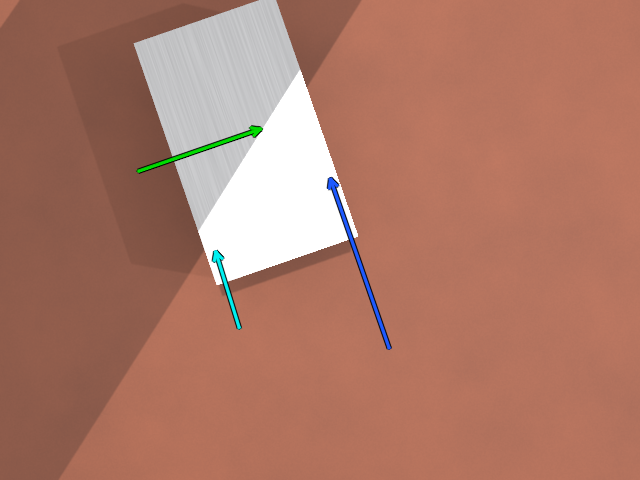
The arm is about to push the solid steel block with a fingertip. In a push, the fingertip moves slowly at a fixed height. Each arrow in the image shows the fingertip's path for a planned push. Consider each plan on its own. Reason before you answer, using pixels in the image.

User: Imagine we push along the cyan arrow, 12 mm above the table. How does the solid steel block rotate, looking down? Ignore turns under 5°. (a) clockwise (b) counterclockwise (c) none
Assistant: Center of mass: (250, 146)
Path: (239, 327) to (215, 251)
Looking along the push, its line passes 27 mm left of the center of mass.
Pushing on the left turns it clockwise.
Answer: a

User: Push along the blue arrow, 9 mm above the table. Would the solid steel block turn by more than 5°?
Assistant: Center of mass: (250, 146)
Path: (389, 347) to (330, 179)
Looking along the push, its line passes 27 mm right of the center of mass.
Pushing on the right turns it counterclockwise.
Answer: Yes.
